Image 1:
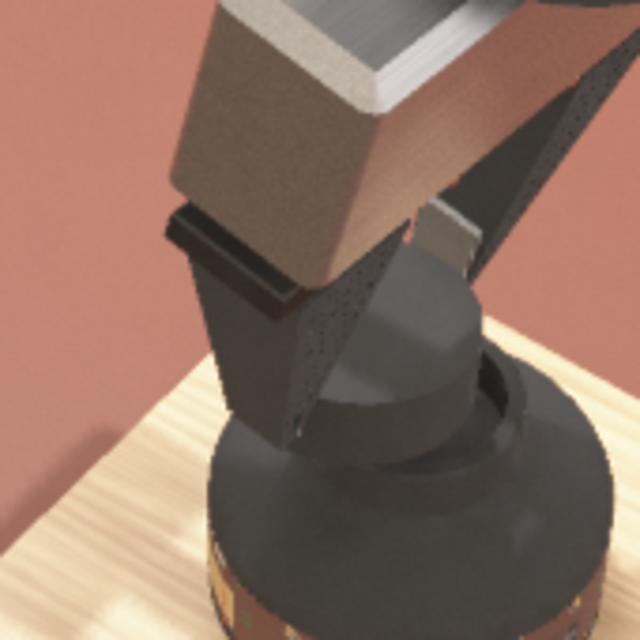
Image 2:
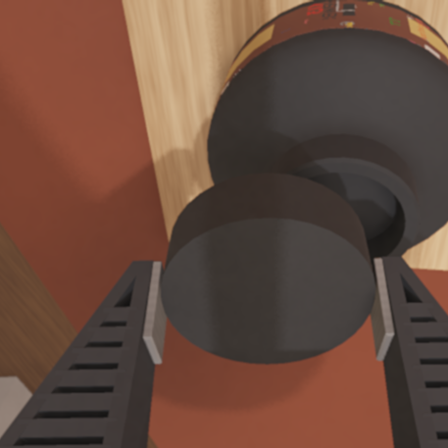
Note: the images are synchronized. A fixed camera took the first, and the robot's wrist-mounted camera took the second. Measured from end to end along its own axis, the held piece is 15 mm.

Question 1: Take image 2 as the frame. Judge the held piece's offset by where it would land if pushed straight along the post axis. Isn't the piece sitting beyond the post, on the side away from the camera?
No
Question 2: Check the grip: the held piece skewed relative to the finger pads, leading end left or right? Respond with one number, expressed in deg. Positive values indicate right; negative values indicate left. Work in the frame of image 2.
0
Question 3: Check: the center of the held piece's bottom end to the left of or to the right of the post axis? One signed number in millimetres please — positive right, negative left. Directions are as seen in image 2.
-16.7
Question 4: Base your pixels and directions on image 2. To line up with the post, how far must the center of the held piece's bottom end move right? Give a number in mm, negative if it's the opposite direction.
16.7
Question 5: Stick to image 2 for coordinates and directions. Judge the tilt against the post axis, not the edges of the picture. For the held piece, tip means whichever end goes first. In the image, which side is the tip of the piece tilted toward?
Left
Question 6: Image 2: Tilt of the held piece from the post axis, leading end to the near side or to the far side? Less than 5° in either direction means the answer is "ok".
ok
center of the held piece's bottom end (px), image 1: [350, 379]
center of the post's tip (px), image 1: [417, 393]
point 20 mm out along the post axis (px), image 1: [422, 319]
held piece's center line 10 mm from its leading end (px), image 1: [354, 337]
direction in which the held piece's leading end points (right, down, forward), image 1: [-0.09, 0.62, 0.78]
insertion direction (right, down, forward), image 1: [-0.03, 0.53, 0.85]
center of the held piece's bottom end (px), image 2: [267, 252]
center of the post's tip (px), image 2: [338, 225]
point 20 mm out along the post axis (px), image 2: [337, 283]
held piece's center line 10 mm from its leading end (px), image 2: [268, 284]
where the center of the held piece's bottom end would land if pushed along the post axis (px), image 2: [274, 210]
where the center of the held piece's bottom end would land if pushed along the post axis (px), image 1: [347, 437]
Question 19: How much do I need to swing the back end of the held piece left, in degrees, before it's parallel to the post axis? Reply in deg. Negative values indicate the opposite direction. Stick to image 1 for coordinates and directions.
3
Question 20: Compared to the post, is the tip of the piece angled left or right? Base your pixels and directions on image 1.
Left.
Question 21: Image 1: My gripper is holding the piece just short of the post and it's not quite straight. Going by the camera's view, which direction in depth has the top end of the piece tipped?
Away from the camera
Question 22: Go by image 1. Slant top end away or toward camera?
toward
